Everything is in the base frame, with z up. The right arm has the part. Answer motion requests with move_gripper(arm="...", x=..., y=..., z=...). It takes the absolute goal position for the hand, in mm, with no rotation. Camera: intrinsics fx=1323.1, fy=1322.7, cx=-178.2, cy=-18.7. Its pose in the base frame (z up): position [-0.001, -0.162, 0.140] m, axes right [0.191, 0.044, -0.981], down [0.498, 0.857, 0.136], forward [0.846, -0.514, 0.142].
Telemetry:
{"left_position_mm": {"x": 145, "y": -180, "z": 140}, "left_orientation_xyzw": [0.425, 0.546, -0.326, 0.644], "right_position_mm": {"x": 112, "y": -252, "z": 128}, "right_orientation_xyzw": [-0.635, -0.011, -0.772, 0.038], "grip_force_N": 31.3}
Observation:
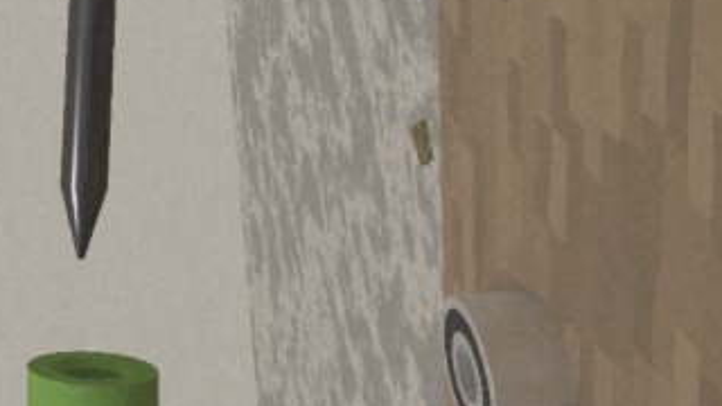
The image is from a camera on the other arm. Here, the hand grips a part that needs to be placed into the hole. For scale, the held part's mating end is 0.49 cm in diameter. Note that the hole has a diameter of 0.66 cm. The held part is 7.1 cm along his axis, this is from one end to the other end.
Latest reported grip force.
31.3 N
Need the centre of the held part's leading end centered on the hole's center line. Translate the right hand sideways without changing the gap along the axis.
move_gripper(arm="right", x=111, y=-251, z=127)
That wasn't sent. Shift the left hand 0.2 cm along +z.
move_gripper(arm="left", x=145, y=-180, z=142)
